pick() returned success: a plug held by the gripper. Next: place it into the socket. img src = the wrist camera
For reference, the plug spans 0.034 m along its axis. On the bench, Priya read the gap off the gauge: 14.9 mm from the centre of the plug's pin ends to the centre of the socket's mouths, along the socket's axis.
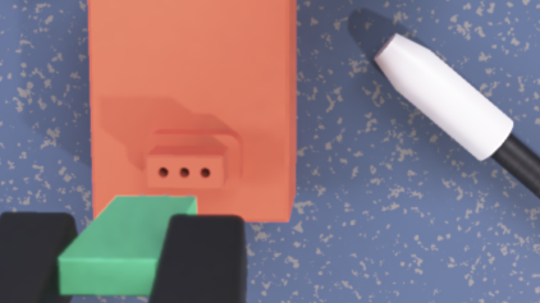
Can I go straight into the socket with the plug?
Yes. It's lined up and straight, so push it straight in.
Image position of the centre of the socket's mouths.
(184, 172)
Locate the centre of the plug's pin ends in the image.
(166, 198)
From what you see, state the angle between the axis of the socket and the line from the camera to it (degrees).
17.6 degrees
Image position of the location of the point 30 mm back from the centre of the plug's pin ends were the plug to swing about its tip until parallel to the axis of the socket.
(115, 267)
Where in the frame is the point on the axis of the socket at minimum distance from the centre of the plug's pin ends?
(166, 197)
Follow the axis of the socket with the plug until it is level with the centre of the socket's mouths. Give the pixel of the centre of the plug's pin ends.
(184, 173)
